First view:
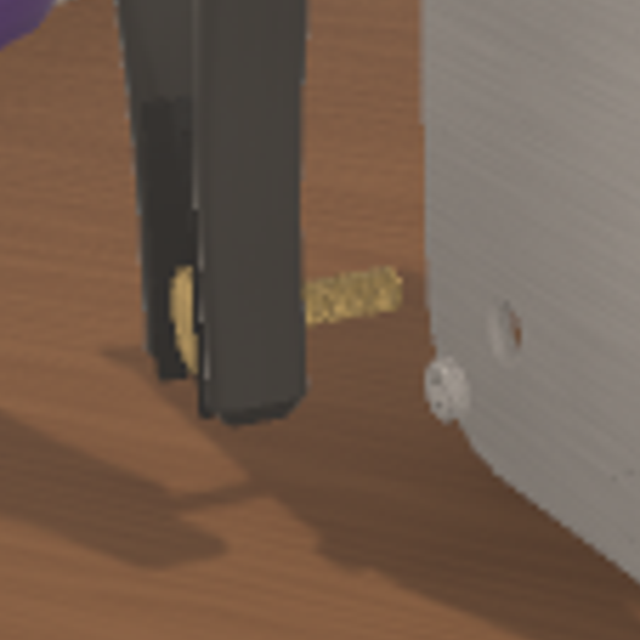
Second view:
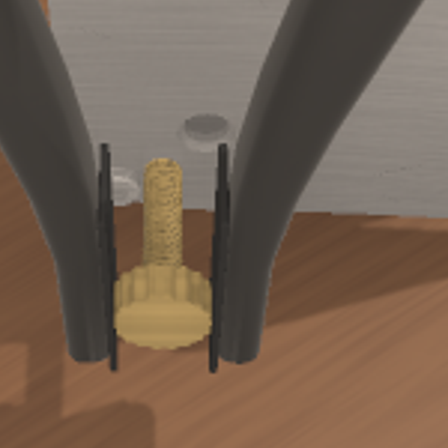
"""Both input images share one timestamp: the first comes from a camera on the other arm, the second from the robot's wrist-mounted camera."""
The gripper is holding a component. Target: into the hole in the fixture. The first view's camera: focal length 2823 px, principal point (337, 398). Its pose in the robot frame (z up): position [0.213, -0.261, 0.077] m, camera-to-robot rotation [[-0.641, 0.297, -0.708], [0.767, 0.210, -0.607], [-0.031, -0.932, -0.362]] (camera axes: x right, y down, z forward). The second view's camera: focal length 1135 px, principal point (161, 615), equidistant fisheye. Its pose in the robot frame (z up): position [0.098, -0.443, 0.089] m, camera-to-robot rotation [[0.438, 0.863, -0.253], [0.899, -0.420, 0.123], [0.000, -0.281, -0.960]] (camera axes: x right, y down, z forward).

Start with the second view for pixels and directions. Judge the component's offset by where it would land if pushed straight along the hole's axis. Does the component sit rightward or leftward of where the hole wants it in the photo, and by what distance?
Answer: Leftward, 5 mm
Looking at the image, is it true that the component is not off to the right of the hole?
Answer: Yes
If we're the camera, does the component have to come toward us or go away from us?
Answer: away from us
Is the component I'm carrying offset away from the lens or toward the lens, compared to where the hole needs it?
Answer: It's offset toward the lens.
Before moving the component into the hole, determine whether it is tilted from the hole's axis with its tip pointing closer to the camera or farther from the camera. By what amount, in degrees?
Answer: 0°
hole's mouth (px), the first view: (503, 331)
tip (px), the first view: (392, 288)
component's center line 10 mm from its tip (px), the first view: (288, 306)
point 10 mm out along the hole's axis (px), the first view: (401, 350)
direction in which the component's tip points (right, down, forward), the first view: [0.91, -0.17, 0.37]
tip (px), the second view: (162, 169)
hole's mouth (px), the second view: (206, 133)
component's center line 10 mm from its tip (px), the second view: (162, 247)
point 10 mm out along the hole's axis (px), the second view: (208, 204)
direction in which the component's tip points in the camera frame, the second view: [0.00, -0.96, 0.28]
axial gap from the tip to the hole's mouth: 9 mm
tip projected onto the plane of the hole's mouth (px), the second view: (163, 109)
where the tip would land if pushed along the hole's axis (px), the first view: (479, 272)
